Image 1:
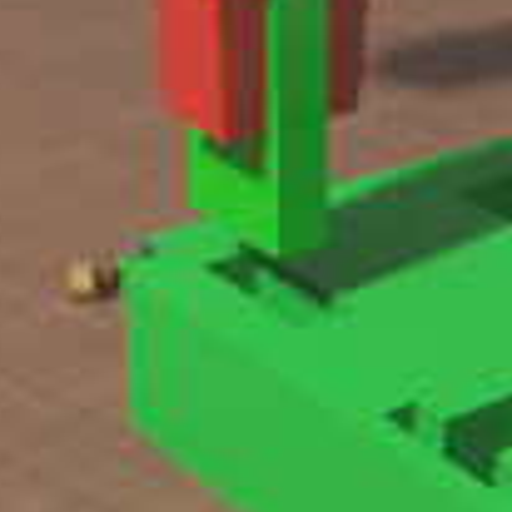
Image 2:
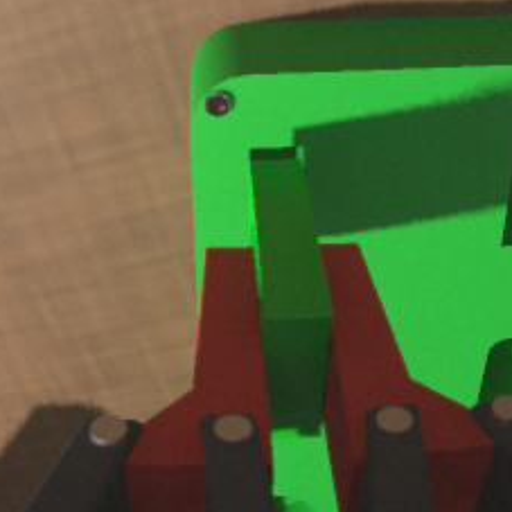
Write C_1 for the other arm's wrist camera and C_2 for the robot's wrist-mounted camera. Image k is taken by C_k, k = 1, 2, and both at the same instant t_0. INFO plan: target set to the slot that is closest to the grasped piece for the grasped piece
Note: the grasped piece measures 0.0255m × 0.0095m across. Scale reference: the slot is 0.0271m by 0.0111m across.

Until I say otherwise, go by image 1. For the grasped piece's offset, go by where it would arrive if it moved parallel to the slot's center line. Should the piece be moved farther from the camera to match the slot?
No
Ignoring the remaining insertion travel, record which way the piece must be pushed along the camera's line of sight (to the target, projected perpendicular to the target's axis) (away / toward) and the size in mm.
Toward, 2.0 mm
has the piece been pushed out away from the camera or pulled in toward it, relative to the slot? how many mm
pushed out away from the camera, 2.0 mm
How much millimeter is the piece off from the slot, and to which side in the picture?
3.3 mm to the left
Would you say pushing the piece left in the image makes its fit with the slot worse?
Yes
